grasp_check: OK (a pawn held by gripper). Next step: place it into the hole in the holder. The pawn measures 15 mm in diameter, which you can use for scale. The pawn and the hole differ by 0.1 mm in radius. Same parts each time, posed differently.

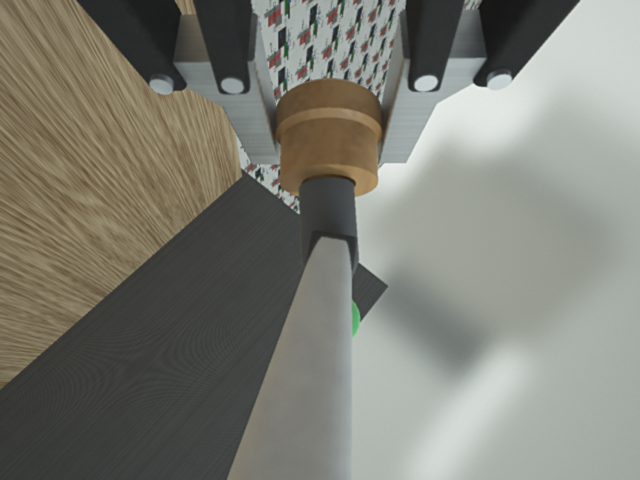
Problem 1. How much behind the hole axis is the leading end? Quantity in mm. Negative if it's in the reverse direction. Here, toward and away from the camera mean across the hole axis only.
-3.7
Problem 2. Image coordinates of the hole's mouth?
[328, 184]
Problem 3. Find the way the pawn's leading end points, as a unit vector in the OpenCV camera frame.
[-0.05, -0.98, 0.21]

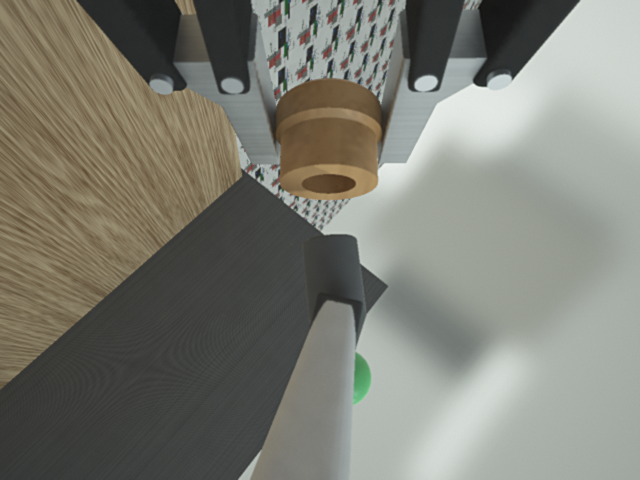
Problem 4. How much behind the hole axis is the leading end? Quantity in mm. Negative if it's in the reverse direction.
0.0
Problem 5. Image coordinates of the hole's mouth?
[328, 184]
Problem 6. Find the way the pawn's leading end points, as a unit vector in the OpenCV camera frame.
[-0.10, -0.96, 0.25]

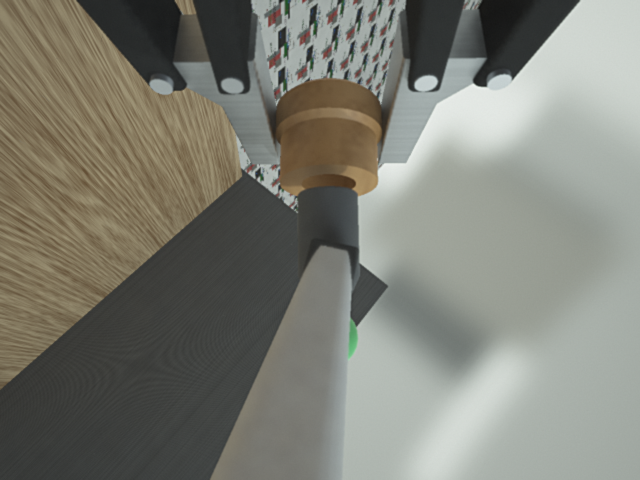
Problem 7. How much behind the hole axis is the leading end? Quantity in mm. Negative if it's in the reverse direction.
-10.4
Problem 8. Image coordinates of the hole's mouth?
[328, 184]
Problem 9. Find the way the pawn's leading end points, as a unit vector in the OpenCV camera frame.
[-0.01, -0.99, 0.13]

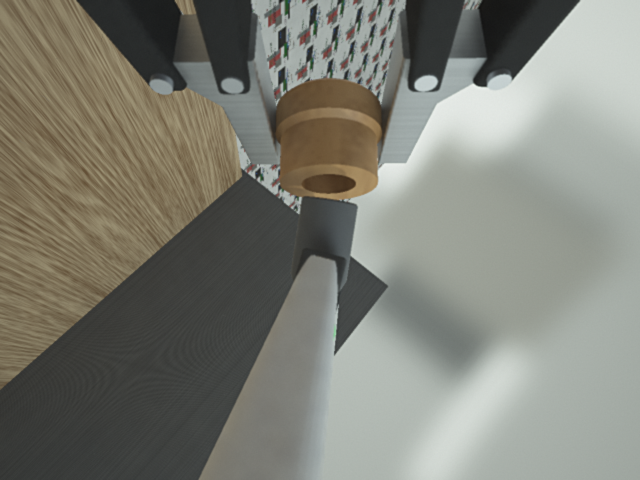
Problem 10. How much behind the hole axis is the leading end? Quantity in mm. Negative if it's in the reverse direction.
-5.0
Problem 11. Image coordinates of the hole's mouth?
[328, 184]
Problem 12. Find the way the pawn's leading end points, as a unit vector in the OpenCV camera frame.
[0.15, -0.99, -0.05]

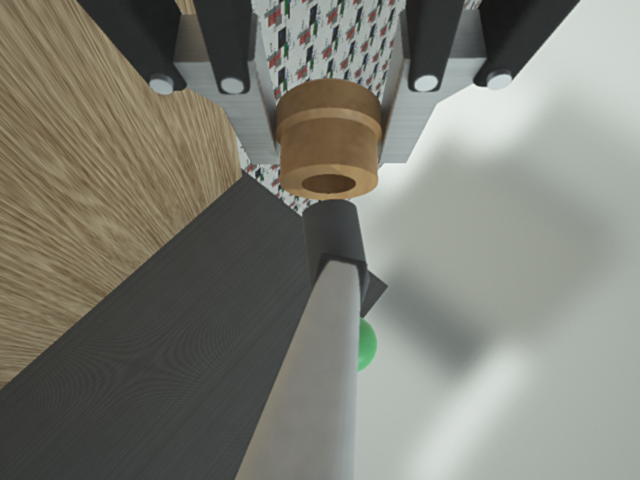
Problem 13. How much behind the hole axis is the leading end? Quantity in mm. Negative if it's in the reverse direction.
-1.7
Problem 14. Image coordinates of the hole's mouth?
[328, 184]
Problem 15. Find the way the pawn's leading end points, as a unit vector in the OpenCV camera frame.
[-0.12, -0.92, 0.37]

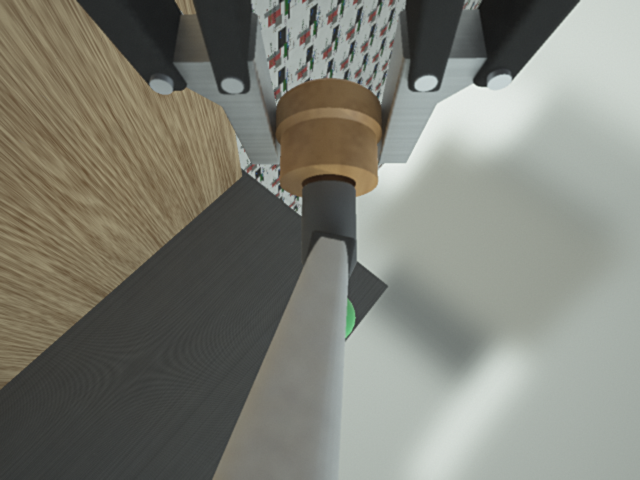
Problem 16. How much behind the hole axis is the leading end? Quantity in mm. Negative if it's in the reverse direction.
0.0
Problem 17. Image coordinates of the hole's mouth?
[328, 184]
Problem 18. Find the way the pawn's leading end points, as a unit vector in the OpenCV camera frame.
[0.00, -0.98, 0.22]
